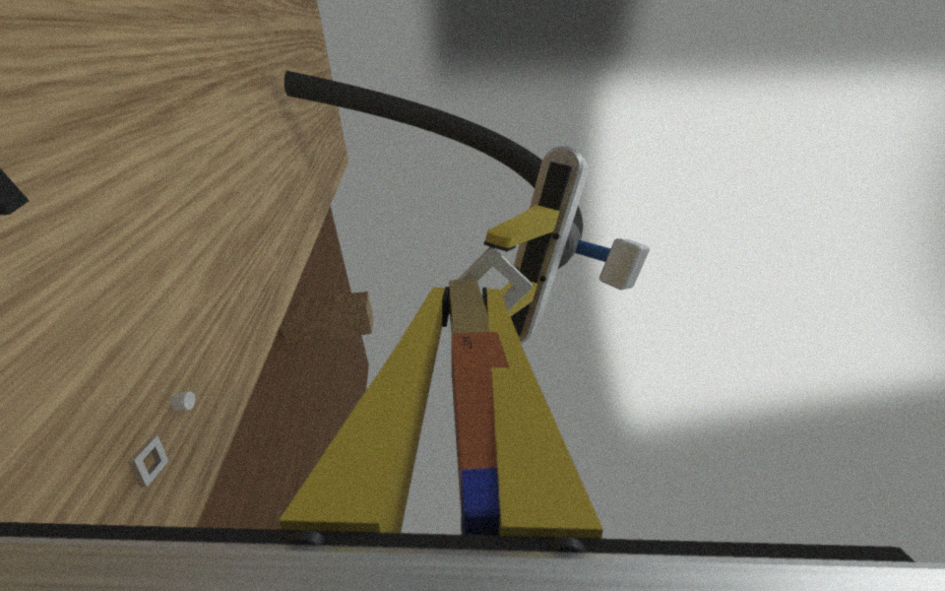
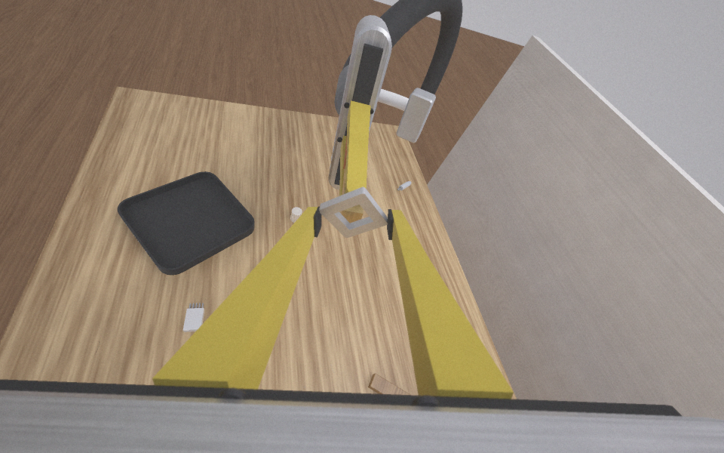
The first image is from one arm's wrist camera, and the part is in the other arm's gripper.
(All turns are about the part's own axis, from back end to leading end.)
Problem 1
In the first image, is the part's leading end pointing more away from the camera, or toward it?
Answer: toward

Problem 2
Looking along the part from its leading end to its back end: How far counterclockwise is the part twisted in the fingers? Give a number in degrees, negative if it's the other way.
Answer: -31.0

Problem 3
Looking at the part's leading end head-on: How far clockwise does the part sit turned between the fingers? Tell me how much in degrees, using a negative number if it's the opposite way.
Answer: 31.0
